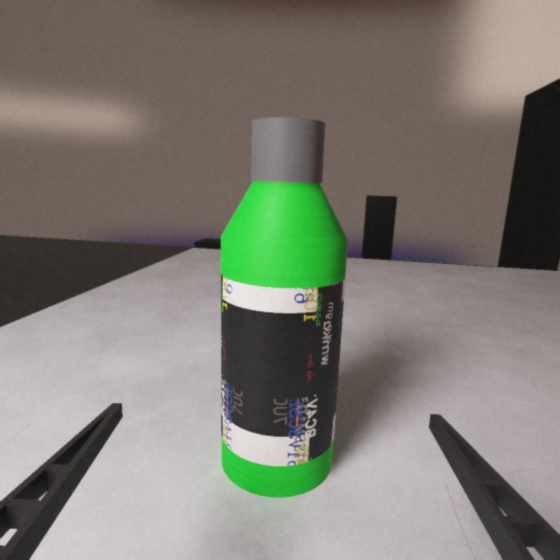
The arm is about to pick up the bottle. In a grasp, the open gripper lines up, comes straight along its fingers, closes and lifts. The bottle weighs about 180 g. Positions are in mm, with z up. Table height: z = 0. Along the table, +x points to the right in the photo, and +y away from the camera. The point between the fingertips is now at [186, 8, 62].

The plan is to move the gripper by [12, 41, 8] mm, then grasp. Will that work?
No

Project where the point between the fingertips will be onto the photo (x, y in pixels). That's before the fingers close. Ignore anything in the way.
[310, 334]

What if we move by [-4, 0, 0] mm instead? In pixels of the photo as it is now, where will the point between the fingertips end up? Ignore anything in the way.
[261, 414]

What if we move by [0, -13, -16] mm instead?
[273, 500]
